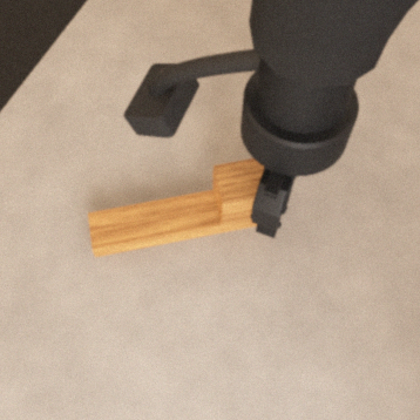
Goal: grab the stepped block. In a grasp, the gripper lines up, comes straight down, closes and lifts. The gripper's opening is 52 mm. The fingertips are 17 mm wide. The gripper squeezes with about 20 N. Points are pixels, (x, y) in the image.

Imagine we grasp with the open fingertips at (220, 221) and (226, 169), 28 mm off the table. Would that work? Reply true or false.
true
